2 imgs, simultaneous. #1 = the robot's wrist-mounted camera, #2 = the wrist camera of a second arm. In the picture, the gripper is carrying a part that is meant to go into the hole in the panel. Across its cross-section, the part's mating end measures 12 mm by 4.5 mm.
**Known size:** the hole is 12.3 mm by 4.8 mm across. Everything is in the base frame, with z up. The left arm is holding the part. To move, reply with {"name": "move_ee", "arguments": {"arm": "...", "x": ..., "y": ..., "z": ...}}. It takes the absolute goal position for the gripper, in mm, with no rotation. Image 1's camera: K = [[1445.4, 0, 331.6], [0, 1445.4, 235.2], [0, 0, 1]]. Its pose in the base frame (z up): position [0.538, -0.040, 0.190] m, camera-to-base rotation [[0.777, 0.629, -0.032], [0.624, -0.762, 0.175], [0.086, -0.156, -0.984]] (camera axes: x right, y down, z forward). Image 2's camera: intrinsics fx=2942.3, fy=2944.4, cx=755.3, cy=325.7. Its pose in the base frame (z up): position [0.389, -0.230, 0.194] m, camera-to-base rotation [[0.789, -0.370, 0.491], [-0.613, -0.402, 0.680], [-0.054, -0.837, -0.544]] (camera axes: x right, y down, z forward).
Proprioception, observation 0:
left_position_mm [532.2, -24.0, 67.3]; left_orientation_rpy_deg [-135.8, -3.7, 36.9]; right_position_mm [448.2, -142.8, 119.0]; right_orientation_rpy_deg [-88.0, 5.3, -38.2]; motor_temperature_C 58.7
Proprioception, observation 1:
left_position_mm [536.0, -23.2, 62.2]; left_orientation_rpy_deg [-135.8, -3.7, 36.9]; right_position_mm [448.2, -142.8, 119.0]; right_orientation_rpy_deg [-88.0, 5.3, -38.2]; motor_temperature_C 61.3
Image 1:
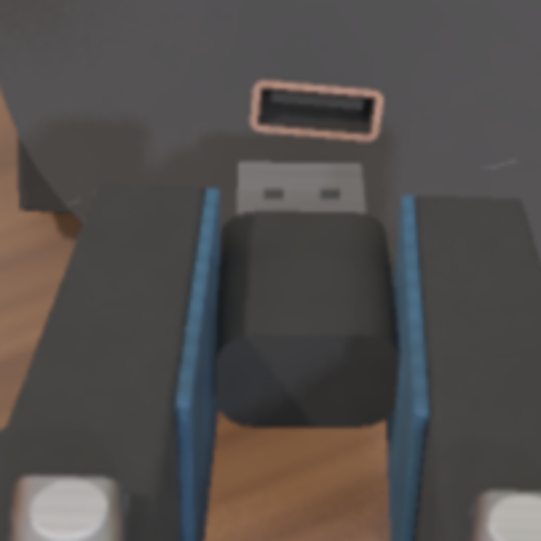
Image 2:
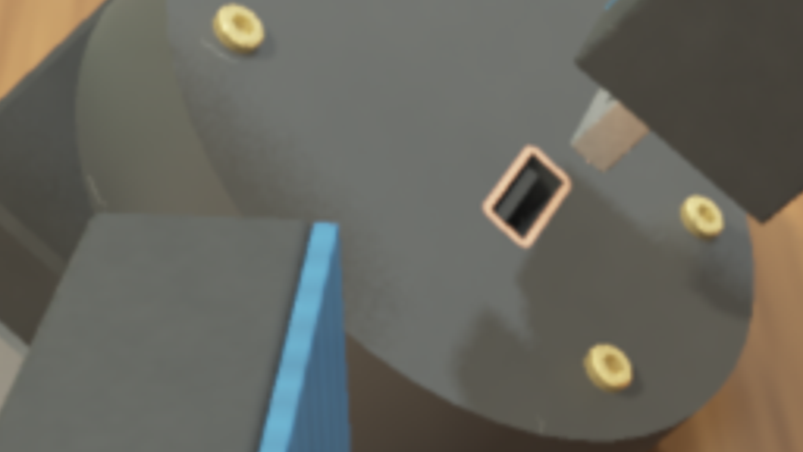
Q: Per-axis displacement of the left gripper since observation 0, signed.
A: [3.8, 0.8, -5.1]
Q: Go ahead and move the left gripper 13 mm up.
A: {"name": "move_ee", "arguments": {"arm": "left", "x": 536.0, "y": -23.2, "z": 75.2}}
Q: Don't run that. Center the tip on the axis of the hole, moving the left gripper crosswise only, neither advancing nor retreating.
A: {"name": "move_ee", "arguments": {"arm": "left", "x": 537.4, "y": -22.2, "z": 62.2}}
